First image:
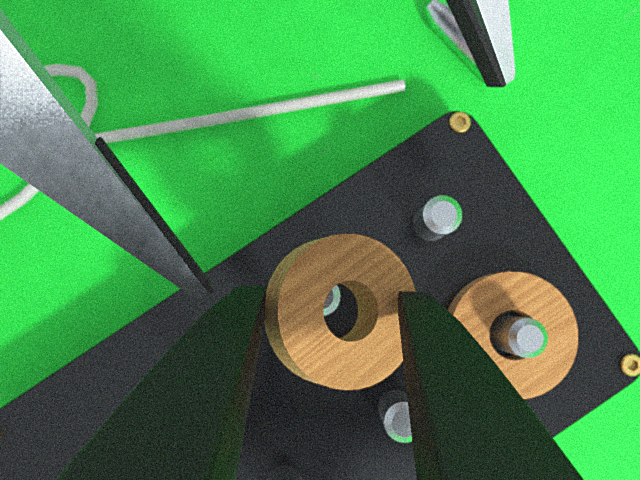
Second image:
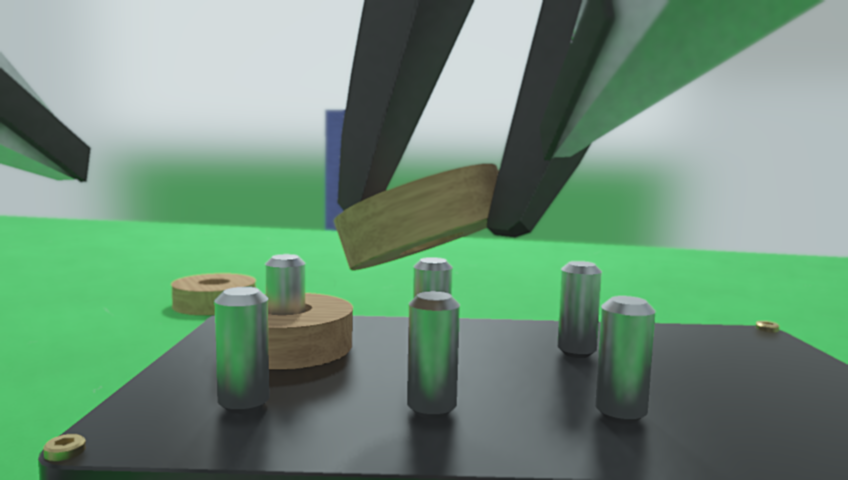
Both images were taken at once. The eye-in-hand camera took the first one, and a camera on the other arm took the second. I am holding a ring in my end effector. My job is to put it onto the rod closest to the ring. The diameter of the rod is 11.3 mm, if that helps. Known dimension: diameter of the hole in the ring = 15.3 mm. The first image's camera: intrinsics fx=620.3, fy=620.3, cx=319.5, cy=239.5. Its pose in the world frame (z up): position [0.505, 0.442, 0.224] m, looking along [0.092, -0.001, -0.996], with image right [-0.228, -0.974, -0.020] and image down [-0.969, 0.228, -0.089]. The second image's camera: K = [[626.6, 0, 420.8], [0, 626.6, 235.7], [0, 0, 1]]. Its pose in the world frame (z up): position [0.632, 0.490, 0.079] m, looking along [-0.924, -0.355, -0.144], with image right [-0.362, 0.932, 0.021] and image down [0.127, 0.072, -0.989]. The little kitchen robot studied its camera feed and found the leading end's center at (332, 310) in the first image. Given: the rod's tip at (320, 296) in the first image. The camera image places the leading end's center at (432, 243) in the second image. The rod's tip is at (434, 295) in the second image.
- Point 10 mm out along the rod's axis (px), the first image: (319, 296)
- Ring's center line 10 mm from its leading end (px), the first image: (348, 310)
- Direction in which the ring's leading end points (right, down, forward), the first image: [-0.39, 0.10, 0.92]
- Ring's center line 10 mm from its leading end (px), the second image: (417, 201)
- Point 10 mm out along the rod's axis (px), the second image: (435, 250)
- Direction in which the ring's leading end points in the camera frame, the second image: [0.32, 0.94, -0.08]
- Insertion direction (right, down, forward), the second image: [-0.02, 0.99, 0.14]
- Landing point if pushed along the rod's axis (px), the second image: (431, 290)
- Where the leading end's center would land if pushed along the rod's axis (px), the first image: (332, 309)
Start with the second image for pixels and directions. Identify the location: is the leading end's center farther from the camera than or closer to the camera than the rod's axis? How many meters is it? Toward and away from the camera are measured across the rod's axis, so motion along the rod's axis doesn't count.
0.0050 m farther
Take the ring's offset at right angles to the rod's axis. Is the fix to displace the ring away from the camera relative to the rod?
No
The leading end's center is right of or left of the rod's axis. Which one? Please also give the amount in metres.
0.0008 m left
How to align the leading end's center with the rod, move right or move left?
Right
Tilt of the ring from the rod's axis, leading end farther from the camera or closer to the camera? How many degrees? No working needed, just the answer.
13° closer
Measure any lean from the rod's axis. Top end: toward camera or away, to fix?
toward
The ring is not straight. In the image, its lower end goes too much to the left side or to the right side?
right
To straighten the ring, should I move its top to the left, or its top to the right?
Top to the right
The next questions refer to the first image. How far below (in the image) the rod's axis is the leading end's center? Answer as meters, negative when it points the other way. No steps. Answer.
0.0038
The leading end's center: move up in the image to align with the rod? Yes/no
Yes
